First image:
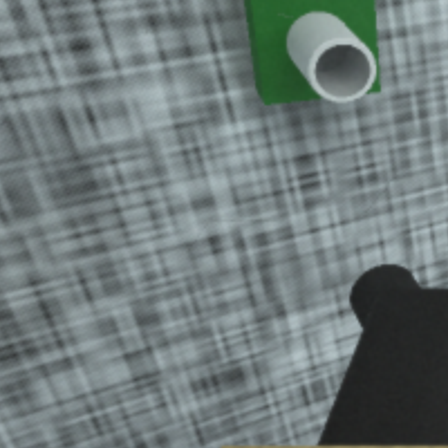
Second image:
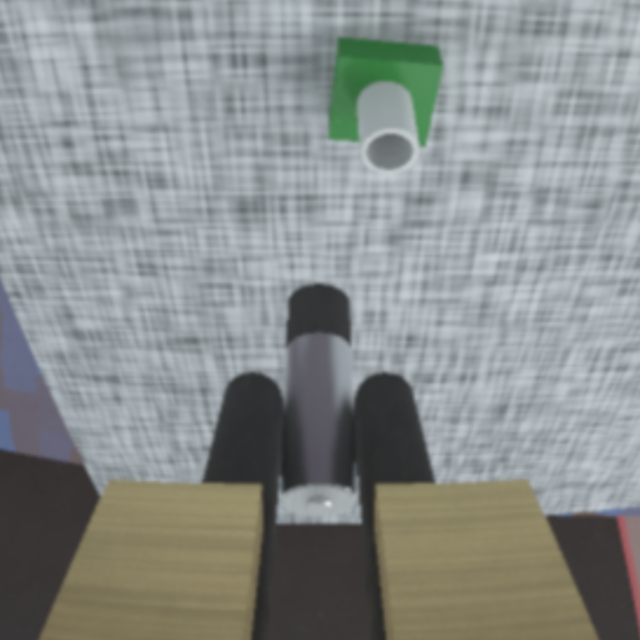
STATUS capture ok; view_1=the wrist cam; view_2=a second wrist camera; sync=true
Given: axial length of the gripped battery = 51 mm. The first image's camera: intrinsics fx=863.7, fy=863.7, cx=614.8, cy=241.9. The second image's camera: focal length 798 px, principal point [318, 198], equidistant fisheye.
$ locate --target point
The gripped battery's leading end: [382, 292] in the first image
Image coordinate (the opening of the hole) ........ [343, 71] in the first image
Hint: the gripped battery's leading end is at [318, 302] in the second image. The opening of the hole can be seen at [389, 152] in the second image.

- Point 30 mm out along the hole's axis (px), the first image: [376, 110]
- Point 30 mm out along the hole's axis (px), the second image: [397, 219]
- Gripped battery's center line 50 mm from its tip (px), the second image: [318, 501]
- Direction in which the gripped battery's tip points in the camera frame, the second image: [0.00, -0.67, 0.74]
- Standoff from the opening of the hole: 73.3 mm
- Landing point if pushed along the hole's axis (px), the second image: [318, 112]
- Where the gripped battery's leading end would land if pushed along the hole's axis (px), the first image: [301, 157]

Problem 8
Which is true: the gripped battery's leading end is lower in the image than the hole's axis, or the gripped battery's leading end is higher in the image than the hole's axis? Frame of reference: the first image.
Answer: Lower

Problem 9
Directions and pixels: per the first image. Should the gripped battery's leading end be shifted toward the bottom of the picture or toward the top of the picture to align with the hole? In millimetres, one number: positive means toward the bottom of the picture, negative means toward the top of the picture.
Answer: -21.8

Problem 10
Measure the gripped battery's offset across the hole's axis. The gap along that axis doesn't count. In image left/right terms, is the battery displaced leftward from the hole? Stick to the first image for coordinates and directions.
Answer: Yes

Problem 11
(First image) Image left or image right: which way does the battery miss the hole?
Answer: Image left
